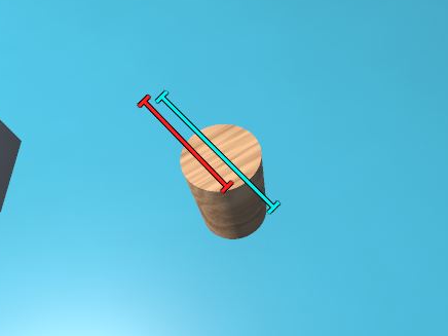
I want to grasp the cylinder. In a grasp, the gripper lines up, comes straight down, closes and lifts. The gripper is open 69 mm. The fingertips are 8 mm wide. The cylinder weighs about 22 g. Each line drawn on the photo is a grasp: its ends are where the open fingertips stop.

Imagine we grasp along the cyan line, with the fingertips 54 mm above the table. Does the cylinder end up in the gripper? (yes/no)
no
